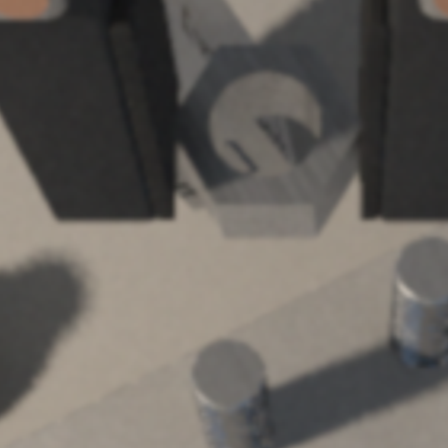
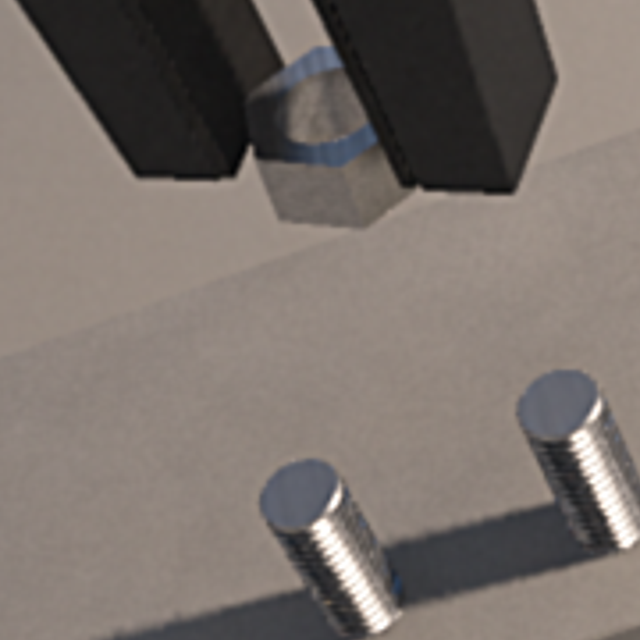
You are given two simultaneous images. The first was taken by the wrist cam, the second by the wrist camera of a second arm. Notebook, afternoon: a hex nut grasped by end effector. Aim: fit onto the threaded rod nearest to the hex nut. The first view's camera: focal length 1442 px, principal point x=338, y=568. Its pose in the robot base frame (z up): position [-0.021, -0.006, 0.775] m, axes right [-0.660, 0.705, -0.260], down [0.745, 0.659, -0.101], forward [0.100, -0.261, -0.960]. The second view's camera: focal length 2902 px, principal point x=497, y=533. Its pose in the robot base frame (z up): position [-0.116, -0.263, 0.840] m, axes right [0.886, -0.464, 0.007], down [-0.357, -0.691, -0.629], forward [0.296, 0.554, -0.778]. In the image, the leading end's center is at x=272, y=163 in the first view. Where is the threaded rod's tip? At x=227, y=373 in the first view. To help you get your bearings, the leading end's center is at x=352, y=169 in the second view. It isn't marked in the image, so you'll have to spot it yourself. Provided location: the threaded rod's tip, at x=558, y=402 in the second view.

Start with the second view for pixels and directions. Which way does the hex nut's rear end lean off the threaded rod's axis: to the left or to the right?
Right
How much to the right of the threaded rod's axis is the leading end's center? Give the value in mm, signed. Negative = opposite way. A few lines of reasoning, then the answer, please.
Leading end at x=352, y=169, threaded rod at x=558, y=402
Gap along the axis ≈ 43.6 mm
Pushed straight on, it lands at x=482, y=431
Its miss has a component of 81.3 px to the left
Scale that way ≈ 9.19 px/mm
Offset = 81.3 / 9.19 = 8.8 mm
Final answer: -8.8
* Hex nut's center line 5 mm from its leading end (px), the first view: x=268, y=140
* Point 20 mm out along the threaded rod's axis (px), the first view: x=214, y=306
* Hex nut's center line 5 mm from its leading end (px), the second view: x=338, y=132
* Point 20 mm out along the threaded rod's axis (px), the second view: x=506, y=287
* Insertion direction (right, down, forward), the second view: [0.29, 0.56, 0.78]
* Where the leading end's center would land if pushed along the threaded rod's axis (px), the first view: x=287, y=340
